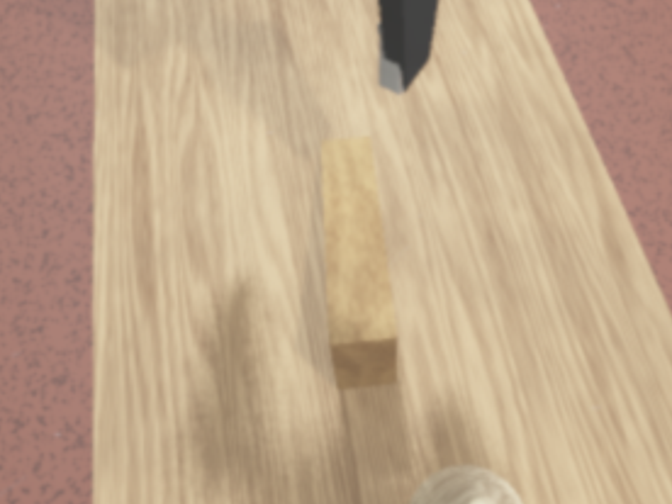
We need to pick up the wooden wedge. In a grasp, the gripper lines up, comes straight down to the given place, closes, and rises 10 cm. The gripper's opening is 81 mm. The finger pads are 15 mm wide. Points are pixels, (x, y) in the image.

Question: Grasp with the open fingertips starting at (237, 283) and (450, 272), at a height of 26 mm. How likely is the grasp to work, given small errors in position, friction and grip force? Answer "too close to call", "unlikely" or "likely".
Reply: likely
